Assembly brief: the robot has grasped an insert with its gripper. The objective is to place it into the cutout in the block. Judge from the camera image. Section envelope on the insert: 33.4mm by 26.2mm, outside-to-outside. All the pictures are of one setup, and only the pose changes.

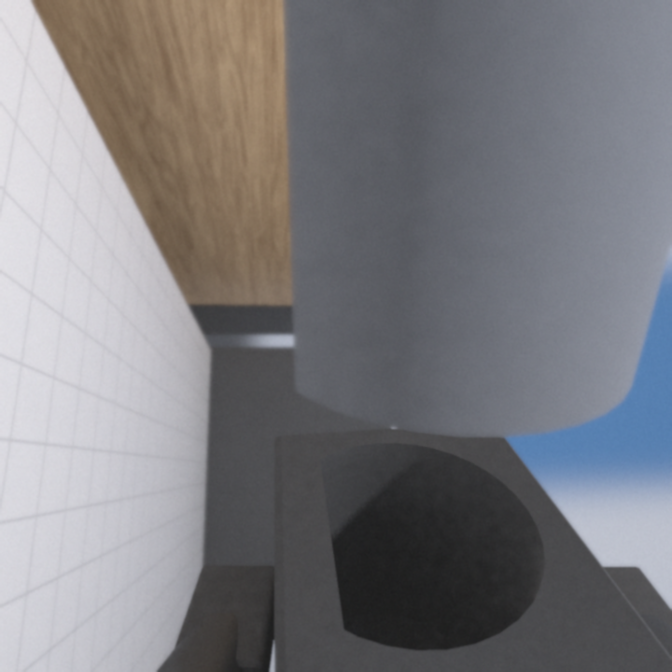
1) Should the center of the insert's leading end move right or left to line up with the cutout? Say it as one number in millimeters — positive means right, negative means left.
-1.7

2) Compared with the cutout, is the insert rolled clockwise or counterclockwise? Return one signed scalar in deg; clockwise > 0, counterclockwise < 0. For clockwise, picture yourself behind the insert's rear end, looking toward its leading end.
22
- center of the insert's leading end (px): [435, 337]
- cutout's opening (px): [403, 520]

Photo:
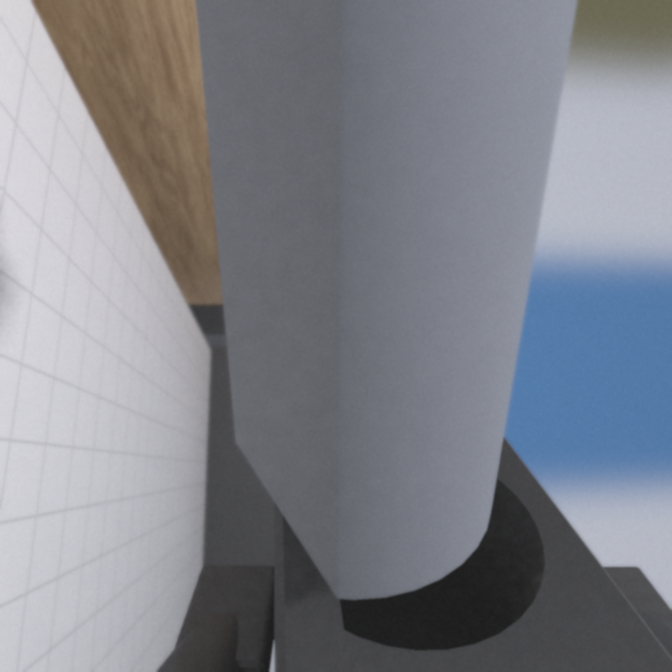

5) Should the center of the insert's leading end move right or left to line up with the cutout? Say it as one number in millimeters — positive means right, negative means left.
7.2

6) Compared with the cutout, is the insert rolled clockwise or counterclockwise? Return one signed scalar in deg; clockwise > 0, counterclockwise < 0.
-23
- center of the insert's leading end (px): [348, 476]
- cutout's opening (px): [403, 520]

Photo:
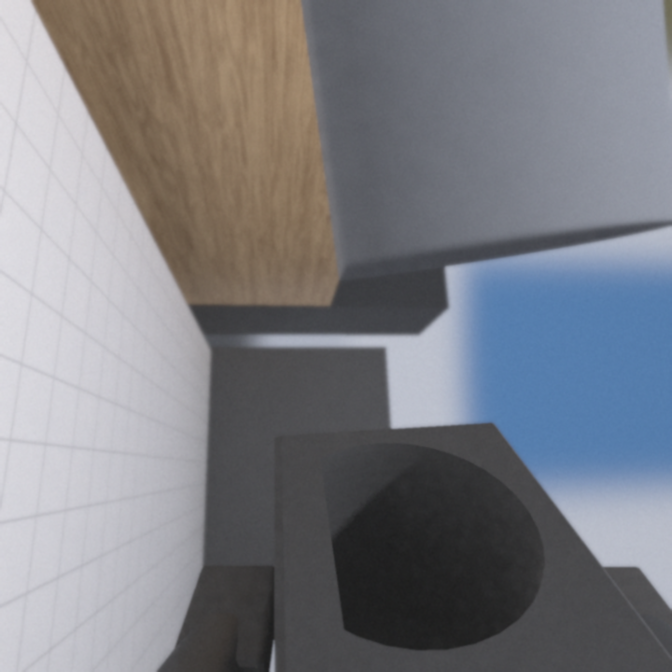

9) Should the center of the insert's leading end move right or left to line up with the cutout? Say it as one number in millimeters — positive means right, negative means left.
-2.1

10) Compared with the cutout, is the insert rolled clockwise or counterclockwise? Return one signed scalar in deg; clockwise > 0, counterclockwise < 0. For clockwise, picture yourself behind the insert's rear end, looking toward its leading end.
5
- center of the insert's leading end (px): [447, 260]
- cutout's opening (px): [403, 520]

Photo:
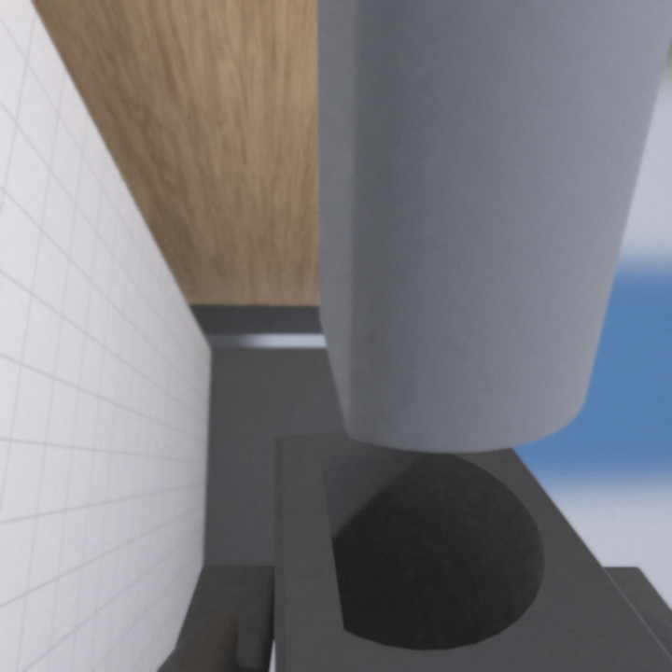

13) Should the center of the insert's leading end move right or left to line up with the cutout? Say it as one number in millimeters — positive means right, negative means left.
0.0

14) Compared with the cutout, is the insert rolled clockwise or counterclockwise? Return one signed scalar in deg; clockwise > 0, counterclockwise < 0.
0
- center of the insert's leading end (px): [416, 359]
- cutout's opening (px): [403, 520]
